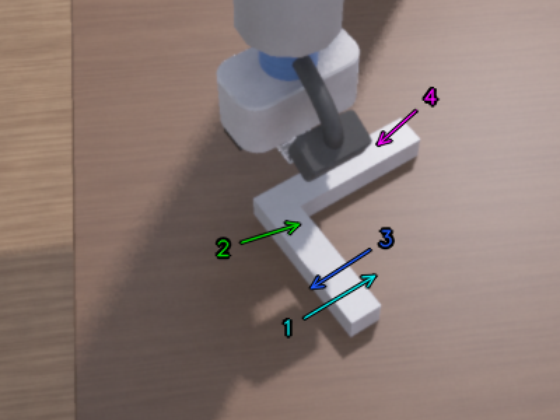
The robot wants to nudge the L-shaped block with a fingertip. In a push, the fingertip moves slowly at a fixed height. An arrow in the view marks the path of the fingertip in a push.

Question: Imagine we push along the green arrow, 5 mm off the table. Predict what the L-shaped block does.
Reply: It slides along with almost no turn.
